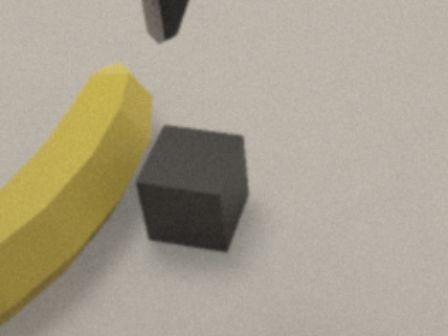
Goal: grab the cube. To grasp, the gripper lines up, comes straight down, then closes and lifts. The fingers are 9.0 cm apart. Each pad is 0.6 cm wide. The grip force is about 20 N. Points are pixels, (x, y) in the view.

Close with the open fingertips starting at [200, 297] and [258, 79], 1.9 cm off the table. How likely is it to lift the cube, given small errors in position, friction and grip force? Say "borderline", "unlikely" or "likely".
borderline
